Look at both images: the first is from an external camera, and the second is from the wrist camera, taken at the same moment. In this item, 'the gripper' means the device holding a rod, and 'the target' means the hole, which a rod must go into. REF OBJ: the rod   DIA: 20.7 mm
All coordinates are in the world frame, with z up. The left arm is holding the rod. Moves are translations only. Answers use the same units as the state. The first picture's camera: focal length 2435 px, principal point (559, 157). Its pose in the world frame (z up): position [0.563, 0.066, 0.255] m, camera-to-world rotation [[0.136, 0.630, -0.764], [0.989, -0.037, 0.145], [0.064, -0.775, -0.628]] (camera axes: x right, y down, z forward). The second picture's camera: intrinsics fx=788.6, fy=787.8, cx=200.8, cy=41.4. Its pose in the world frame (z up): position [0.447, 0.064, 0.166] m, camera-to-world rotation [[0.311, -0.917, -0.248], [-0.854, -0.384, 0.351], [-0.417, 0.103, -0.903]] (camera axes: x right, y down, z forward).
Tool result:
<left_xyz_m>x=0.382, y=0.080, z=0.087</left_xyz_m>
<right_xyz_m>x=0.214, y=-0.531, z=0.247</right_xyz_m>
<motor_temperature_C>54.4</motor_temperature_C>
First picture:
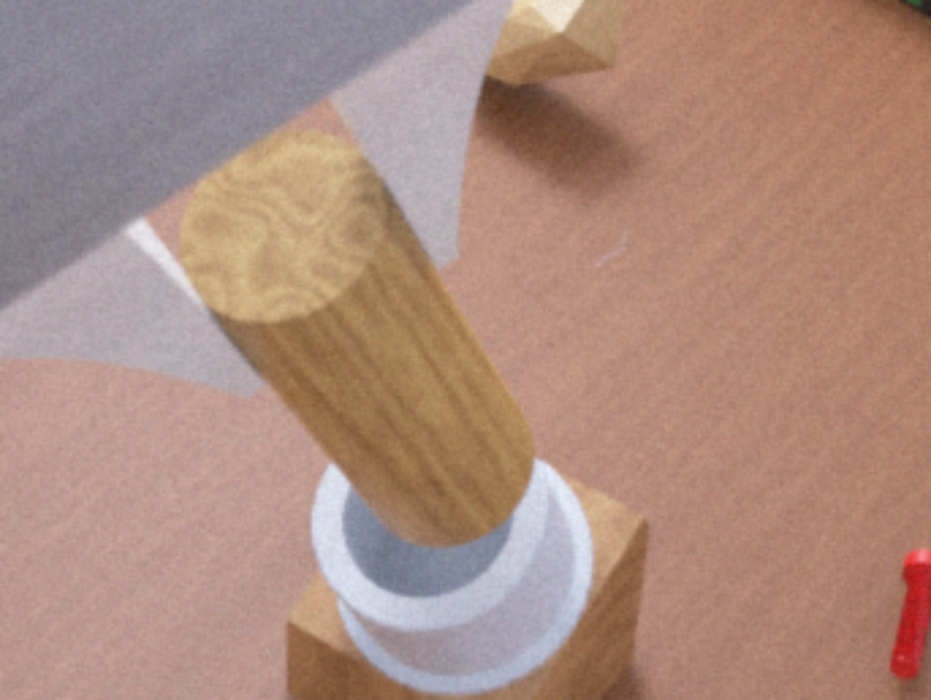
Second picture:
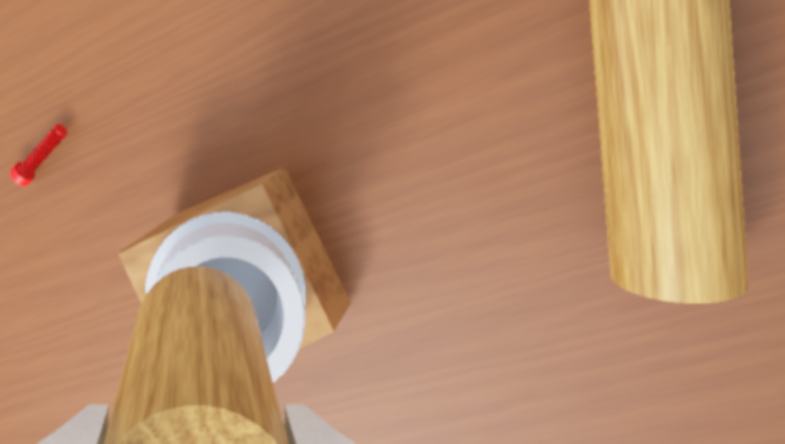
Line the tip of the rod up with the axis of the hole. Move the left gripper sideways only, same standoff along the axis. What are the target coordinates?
x=0.383, y=0.076, z=0.085
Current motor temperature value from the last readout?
54.4 C
